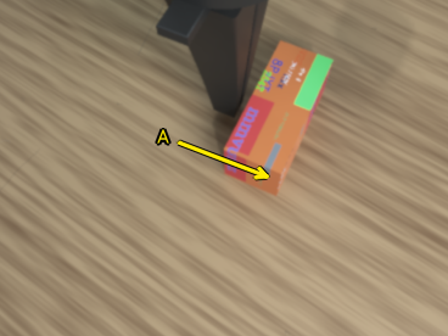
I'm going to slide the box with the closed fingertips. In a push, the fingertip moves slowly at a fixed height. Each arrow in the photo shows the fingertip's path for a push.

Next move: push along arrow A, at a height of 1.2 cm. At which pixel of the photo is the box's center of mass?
(278, 117)

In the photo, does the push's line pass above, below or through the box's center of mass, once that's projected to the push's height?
Below it

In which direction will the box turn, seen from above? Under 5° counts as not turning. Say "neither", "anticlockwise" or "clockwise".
anticlockwise
